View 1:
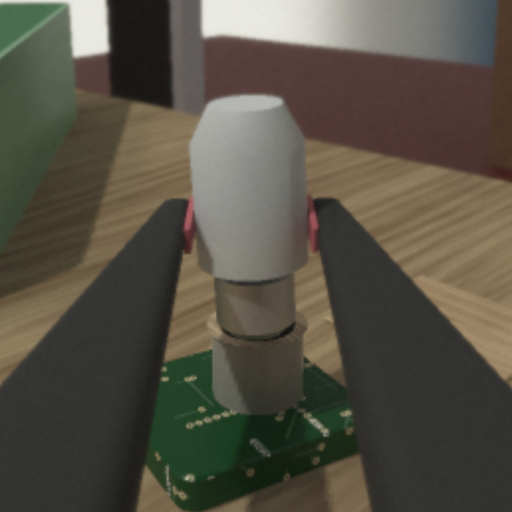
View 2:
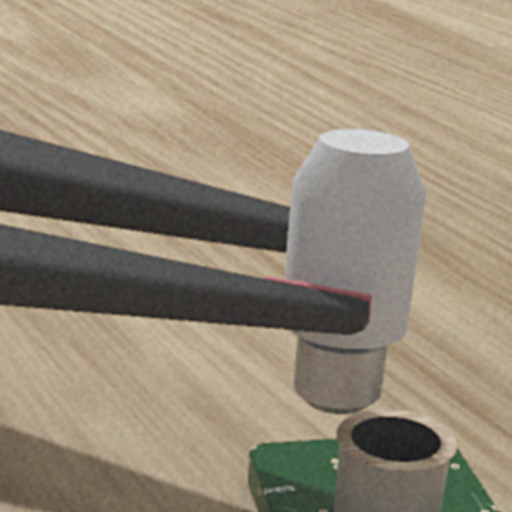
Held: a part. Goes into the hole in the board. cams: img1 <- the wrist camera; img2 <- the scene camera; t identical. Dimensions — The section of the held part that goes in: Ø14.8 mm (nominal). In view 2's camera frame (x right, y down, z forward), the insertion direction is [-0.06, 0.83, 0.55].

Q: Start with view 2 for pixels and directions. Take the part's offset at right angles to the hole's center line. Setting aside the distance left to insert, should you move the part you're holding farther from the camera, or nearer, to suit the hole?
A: Nearer

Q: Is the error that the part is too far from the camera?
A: Yes

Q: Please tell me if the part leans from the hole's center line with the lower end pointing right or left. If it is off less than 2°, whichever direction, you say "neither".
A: neither

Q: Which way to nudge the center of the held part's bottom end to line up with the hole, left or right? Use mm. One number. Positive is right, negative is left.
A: 11

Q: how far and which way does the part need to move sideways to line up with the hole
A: 11 mm right

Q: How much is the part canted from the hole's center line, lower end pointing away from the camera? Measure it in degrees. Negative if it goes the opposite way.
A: -2

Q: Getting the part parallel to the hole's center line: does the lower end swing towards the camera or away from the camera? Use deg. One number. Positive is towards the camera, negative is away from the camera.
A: -2
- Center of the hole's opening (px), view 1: (257, 323)
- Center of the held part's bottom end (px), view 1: (256, 327)
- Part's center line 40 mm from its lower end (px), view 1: (245, 120)
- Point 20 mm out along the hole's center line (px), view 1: (256, 230)
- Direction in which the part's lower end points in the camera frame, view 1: [0.06, 0.96, 0.27]
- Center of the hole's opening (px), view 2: (396, 438)
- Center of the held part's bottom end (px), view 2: (335, 400)
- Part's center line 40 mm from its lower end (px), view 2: (362, 162)
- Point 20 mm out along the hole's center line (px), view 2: (410, 329)
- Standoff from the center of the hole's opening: 5 mm
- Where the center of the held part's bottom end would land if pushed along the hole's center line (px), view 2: (333, 425)
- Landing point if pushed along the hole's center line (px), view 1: (256, 350)
